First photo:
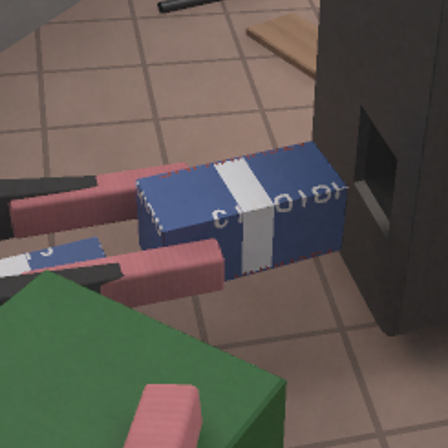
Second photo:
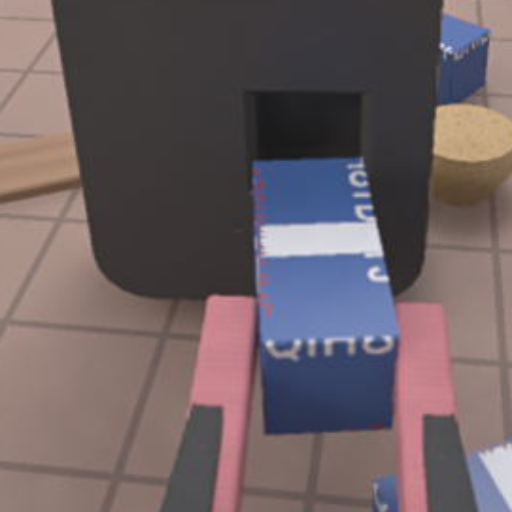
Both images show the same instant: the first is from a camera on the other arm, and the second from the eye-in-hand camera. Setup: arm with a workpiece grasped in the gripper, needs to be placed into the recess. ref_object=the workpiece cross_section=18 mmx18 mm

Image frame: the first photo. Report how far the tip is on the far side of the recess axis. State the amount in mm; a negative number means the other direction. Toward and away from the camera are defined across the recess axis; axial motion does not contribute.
+2.8

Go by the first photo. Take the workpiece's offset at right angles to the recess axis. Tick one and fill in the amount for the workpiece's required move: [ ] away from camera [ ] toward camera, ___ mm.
Toward camera, 2.8 mm

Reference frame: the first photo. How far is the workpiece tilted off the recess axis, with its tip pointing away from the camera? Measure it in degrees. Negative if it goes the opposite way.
+5

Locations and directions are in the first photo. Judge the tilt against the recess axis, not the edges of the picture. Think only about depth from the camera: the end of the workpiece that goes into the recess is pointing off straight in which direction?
Away from the camera

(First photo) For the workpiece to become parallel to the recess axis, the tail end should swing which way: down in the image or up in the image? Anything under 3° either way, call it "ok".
up

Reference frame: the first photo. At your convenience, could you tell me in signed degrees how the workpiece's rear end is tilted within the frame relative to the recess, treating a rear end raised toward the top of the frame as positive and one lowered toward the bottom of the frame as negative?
-4°

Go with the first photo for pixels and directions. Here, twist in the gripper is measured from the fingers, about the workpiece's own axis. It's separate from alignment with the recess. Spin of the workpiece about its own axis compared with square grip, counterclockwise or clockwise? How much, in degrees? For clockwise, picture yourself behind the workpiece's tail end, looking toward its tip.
0°
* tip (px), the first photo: (328, 194)
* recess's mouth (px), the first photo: (374, 172)
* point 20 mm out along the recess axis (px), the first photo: (289, 185)
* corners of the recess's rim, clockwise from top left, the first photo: (362, 115), (393, 161), (385, 229), (356, 181)
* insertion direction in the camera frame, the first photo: [0.93, -0.15, 0.34]
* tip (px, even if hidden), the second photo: (306, 201)
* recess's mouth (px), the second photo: (308, 144)
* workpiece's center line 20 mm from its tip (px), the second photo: (316, 282)
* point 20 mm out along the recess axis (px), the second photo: (304, 215)
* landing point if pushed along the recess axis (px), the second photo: (308, 165)
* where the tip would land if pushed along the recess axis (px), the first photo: (372, 187)
